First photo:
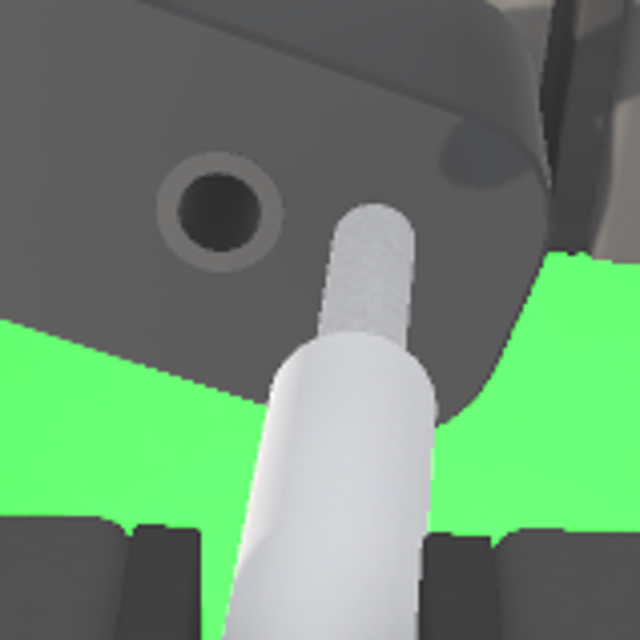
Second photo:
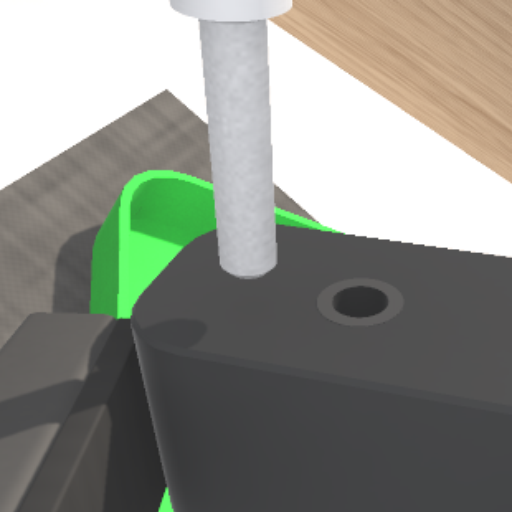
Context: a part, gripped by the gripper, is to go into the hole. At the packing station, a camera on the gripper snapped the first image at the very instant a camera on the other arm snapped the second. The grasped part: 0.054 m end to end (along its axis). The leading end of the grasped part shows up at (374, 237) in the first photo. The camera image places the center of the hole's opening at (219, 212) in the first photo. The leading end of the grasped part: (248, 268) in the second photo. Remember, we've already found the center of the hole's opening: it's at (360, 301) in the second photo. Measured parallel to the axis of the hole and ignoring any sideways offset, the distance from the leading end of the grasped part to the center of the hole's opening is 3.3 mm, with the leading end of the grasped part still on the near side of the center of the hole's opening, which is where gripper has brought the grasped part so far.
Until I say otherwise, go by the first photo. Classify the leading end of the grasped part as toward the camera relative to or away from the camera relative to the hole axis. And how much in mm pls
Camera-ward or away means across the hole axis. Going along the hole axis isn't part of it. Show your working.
The first photo: tip at (374, 237), hole at (219, 212)
The second photo: tip at (248, 268), hole at (360, 301)
Let g be the gap along the axis, d the offset away from the first photo's camera, and s the offset to the right in the first photo
s ≈ 7.8 mm
In the first photo it looks -0.2 mm out along the axis: 0.39 g + 0.92 d - 0.08 s = -0.2
In the second photo it looks 2.5 mm out along the axis: 0.83 g + 0.55 d + 0.04 s = 2.5
Solving: g = 3.2 mm, d = -0.9 mm
Answer: toward, 0.9 mm
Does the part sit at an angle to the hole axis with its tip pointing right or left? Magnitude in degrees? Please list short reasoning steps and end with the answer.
Tip at (374, 237)
30 mm back along its center line: (333, 554)
If it were straight, that would be at (368, 554)
The difference has a component of 34.4 px left
At about 26.35 px/mm, that's 34.4 / 26.35 = 1.3 mm
Its tail end leans asin(1.3 / 30) = 2° that way, so its tip points right
Answer: right, 2°
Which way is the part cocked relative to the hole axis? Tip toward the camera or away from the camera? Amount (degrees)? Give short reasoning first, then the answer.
If it were straight, the part would be seen about 23° from end-on
It's seen about 23° from end-on
Its tail end leans 23 - 23 = 0°
Answer: 0°
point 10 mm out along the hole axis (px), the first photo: (205, 296)
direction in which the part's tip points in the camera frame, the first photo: [0.08, -0.58, 0.81]
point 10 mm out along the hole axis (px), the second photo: (357, 176)
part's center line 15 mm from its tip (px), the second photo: (235, 54)
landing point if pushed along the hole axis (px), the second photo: (253, 306)
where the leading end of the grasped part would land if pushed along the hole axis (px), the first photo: (375, 211)
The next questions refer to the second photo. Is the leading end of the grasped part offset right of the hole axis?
no
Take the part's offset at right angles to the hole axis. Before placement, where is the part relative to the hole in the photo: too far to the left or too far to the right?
It's too far to the left.
